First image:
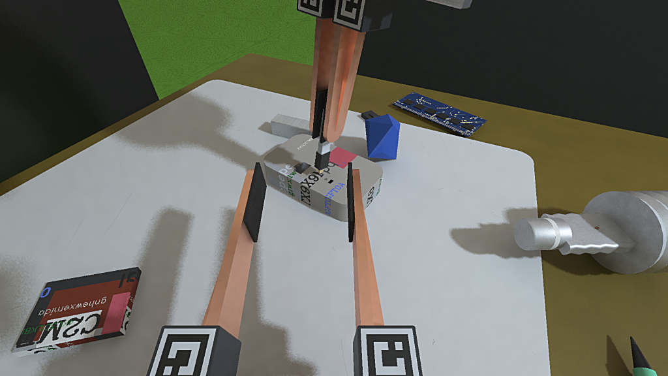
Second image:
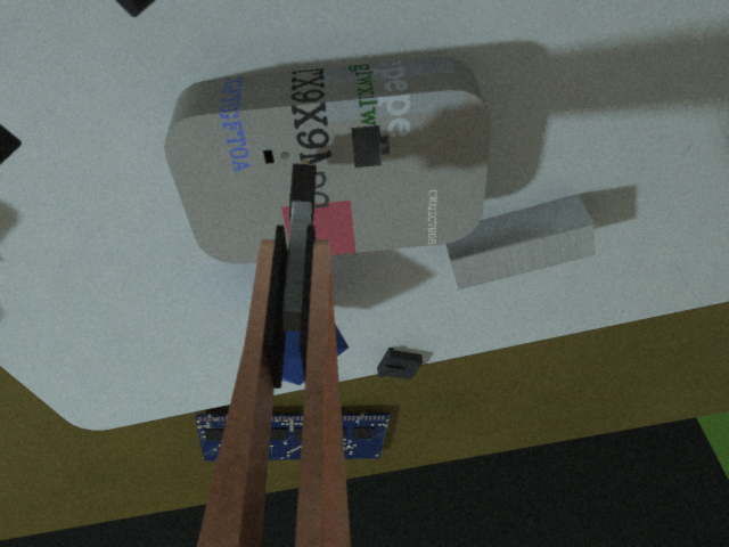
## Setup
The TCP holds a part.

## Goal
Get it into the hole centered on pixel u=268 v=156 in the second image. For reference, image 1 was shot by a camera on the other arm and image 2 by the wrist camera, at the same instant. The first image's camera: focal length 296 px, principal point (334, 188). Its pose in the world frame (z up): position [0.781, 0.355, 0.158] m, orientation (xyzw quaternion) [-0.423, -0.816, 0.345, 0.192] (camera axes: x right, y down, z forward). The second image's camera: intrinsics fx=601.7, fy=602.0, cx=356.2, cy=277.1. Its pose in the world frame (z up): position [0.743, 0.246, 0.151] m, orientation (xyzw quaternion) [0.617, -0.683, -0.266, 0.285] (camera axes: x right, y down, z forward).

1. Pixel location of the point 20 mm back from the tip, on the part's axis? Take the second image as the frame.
(301, 218)
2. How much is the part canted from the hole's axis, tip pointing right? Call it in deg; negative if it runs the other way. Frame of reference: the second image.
3
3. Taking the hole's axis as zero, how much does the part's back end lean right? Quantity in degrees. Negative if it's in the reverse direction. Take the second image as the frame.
-3
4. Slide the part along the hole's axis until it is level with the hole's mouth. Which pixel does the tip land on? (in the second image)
(305, 154)
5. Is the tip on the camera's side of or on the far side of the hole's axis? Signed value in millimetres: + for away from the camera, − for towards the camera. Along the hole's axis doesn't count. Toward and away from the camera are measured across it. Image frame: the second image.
-1
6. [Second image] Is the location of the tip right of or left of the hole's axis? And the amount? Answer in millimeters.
9 mm right
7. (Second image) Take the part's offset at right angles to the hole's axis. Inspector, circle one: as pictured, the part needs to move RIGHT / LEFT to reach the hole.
Left
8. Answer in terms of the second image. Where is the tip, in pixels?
(305, 161)
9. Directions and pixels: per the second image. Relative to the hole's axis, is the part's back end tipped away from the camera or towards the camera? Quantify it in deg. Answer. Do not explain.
8 degrees away
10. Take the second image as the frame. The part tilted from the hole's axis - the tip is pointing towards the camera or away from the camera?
towards
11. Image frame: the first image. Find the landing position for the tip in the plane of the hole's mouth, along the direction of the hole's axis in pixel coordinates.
(320, 176)
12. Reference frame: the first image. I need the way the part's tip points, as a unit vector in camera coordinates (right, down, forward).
[-0.15, 0.76, 0.64]
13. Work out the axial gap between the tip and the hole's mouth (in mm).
3
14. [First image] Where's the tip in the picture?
(320, 172)
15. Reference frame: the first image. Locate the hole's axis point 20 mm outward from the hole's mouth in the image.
(331, 159)
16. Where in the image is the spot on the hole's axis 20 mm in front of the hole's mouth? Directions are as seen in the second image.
(265, 205)
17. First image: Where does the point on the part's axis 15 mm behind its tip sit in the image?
(322, 155)
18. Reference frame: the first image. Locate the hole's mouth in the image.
(330, 181)
